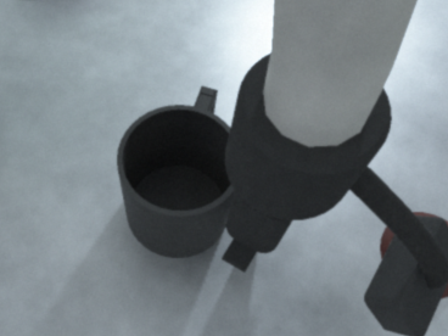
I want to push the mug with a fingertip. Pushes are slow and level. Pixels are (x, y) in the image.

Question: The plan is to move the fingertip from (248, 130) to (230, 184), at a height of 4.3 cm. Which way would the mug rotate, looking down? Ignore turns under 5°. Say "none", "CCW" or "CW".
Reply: CW
